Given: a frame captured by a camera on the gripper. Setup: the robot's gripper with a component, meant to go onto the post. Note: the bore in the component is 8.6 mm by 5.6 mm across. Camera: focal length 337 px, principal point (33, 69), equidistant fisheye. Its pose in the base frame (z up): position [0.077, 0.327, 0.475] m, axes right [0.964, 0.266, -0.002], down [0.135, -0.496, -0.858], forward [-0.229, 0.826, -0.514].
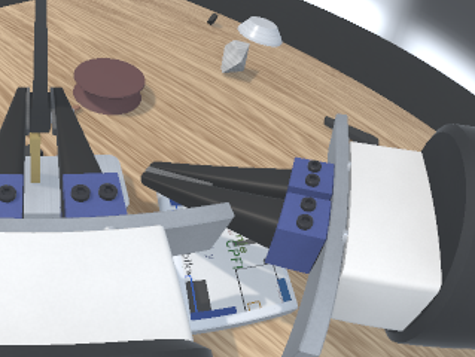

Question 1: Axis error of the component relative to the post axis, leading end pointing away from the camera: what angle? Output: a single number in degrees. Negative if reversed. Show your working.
Leading end at (39, 124)
50 mm back along its center line: (40, 22)
If it were straight, that would be at (41, 22)
The difference has a component of 0.3 px away from the camera
At about 1.03 px/mm, that's 0.3 / 1.03 = 0.3 mm
Its back end leans asin(0.3 / 50) = 0° that way
Answer: 0
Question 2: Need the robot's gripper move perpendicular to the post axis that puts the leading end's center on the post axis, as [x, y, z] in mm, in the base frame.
[-2.4, 1.0, 0.0]
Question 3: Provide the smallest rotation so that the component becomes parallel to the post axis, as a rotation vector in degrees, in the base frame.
[0, 0, 0]
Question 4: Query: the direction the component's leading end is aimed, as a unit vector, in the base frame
[0.00, 0.00, -1.00]
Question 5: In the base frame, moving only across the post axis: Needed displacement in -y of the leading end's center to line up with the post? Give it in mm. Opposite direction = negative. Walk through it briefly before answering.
Move right ≈ -2.1 mm, along [0.97, 0.25, 0.00]
Move away from the camera ≈ 1.6 mm, along [-0.25, 0.97, 0.00]
y: -2.1 × 0.25 + 1.6 × 0.97 = 1.0 mm
Answer: -1.0
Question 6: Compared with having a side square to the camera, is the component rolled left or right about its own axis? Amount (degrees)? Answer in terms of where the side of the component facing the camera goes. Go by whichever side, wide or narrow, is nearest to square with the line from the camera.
1° right
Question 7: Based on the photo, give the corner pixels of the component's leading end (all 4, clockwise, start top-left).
(30, 116), (49, 116), (50, 133), (29, 133)
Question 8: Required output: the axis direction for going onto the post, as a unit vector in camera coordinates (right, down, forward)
[0.00, 0.86, 0.51]
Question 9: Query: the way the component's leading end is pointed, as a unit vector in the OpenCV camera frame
[0.00, 0.86, 0.51]
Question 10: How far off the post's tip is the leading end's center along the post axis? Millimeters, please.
5.7 mm
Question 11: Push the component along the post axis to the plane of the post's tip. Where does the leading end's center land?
(39, 133)
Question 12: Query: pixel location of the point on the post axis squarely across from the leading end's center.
(35, 122)
